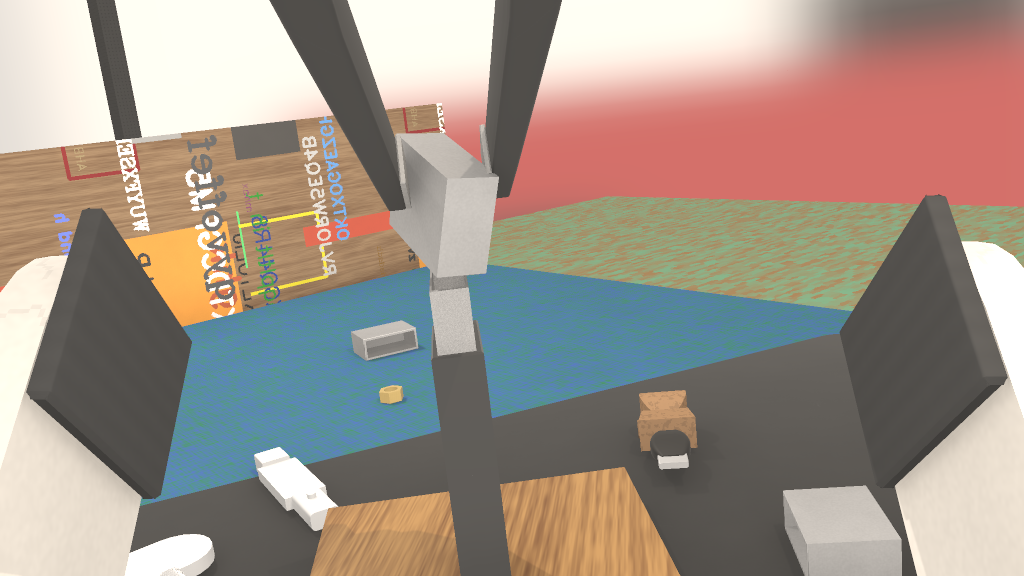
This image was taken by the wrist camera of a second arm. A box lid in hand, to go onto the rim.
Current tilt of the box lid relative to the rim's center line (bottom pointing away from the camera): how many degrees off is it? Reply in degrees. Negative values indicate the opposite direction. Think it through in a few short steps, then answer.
If it were straight, the box lid would be seen about 81° from end-on
It's seen about 66° from end-on
Its top leans 81 - 66 = 15° toward the camera, so its bottom points away from the camera
Answer: +15

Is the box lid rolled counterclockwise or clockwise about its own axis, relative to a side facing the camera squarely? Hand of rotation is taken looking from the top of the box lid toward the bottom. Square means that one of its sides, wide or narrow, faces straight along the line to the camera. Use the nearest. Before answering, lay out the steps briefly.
Across its bottom, its midline runs from (411, 250) to (458, 246)
Square to the camera, that would run from (409, 245) to (460, 251)
So it's rolled about 25° counterclockwise
Answer: counterclockwise

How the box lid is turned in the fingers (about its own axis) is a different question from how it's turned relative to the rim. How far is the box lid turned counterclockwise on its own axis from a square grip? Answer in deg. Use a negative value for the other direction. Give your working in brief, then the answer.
Across its bottom, its midline runs from (411, 250) to (458, 246)
Square in the fingers, that would run from (409, 246) to (460, 250)
So it's rolled about 21° counterclockwise
Answer: +21

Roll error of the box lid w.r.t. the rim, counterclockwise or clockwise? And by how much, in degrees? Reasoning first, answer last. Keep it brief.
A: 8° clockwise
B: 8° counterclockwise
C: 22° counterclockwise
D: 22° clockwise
Across its bottom, its midline runs from (411, 250) to (458, 246)
Matched to the rim, that would run from (409, 245) to (460, 250)
So it's rolled about 22° counterclockwise
Answer: C

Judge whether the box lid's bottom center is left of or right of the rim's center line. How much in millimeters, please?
2.7 mm left

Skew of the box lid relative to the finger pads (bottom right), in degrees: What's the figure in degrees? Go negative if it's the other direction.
-13

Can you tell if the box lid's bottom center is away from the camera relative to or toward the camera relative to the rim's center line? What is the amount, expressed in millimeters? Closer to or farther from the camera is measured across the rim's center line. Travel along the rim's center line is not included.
0.7 mm away

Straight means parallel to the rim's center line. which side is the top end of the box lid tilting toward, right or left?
right

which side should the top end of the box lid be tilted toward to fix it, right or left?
left
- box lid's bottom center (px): (435, 248)
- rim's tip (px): (448, 277)
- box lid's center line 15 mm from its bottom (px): (440, 202)
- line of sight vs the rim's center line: 79°
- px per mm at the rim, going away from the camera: 0.6
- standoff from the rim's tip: 9.5 mm
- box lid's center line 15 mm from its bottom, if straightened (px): (429, 199)
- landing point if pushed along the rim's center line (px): (439, 278)
